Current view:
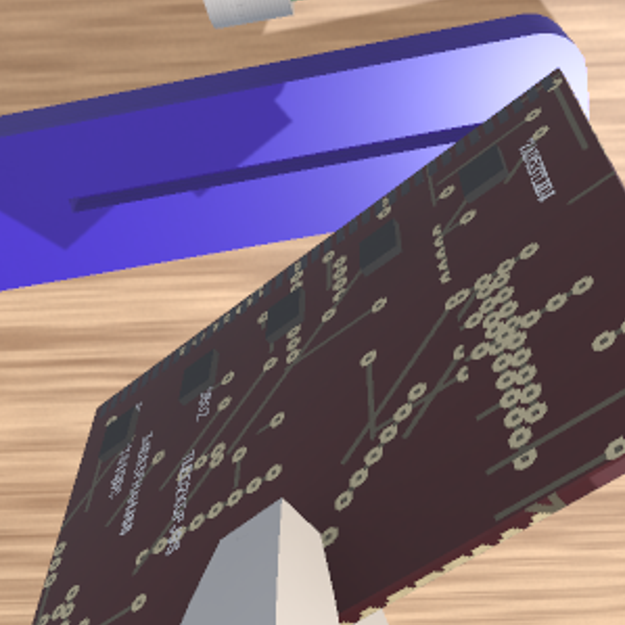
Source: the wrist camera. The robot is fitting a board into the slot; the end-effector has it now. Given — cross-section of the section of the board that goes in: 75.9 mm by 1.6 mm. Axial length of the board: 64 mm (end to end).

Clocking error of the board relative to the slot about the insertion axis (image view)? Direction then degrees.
CCW 29 deg
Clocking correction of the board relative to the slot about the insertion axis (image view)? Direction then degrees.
CW 29 deg
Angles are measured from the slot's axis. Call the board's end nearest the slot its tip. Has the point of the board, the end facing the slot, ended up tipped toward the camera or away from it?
Toward the camera
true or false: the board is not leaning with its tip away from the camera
true
